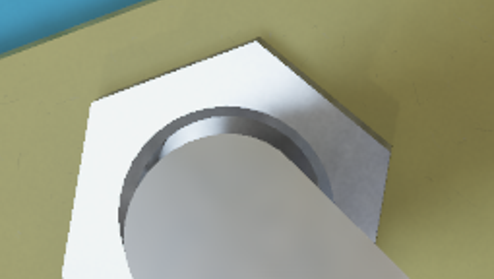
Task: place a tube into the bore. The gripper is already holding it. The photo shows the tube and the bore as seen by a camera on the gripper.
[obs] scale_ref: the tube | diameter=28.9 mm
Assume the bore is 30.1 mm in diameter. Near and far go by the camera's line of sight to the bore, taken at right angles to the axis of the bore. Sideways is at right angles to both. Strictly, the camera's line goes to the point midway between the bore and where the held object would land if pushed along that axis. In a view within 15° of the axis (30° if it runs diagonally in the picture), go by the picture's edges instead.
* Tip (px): (220, 228)
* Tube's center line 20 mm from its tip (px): (245, 267)
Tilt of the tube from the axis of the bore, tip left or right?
Left
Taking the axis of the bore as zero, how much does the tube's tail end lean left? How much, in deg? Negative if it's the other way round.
-17
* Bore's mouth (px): (226, 214)
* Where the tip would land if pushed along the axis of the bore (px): (226, 216)
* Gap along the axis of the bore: 6.5 mm
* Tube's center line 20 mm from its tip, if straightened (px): (197, 269)
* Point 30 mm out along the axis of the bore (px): (192, 275)
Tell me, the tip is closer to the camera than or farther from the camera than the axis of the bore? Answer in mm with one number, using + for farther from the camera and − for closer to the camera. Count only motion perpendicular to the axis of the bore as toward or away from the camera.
0.3
